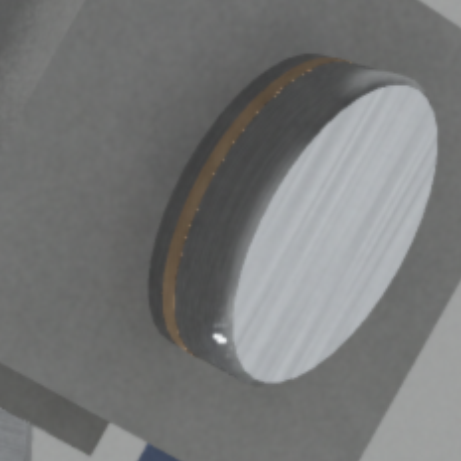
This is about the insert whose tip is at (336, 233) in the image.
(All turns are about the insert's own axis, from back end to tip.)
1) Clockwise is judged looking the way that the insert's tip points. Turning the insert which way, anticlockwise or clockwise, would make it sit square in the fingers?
clockwise
